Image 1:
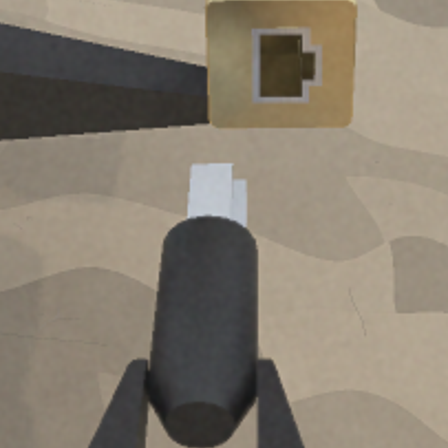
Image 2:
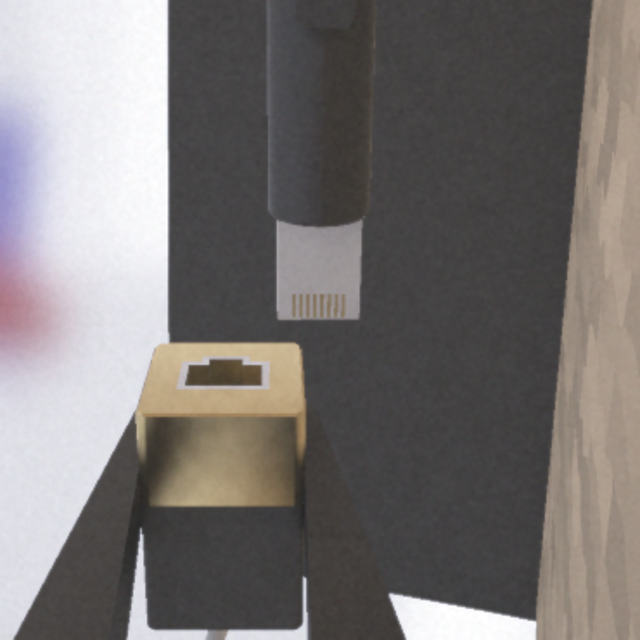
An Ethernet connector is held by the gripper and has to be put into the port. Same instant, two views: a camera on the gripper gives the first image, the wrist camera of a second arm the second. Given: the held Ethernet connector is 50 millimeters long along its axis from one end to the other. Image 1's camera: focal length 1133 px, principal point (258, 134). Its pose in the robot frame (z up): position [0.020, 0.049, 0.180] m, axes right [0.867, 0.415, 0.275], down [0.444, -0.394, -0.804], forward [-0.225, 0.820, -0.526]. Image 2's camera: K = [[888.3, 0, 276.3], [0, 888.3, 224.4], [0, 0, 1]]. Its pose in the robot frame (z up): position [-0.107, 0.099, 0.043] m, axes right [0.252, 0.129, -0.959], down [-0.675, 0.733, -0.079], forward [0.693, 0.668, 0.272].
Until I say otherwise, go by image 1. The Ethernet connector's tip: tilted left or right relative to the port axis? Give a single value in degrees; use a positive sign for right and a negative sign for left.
0
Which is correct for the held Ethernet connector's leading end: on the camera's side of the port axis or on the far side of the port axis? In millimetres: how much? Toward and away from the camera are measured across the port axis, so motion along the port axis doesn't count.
far side, 15 mm
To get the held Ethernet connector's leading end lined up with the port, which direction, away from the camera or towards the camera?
towards
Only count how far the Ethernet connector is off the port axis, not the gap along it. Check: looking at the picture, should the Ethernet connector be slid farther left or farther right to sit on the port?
Farther right
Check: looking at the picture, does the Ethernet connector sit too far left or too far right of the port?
Too far left
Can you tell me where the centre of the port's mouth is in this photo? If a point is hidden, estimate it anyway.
(280, 66)
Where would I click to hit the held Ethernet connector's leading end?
(213, 191)
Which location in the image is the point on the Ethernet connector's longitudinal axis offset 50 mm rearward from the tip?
(200, 423)
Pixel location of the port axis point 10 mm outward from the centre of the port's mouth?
(281, 97)
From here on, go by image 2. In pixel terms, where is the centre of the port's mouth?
(224, 375)
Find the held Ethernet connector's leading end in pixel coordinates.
(317, 311)
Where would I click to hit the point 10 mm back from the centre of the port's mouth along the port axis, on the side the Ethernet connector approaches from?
(223, 318)
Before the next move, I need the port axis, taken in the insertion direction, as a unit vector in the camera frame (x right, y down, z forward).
[0.00, 0.95, 0.30]
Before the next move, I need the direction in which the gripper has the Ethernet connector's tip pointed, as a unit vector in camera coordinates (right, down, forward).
[0.00, 0.95, 0.30]
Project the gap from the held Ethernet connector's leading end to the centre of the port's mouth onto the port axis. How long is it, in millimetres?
16 mm
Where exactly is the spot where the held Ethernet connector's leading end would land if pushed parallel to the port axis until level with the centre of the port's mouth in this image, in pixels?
(315, 410)
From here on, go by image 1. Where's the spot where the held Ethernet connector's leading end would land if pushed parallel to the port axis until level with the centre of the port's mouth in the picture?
(216, 136)
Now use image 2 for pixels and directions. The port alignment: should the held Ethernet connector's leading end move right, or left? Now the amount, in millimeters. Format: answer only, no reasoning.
left, 14 mm
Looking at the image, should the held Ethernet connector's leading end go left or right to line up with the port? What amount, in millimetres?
left, 14 mm
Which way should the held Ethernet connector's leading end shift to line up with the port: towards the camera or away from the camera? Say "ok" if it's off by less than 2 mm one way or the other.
away
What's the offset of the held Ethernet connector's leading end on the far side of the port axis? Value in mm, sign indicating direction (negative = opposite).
-12
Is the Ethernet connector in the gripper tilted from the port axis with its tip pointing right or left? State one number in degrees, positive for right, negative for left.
0
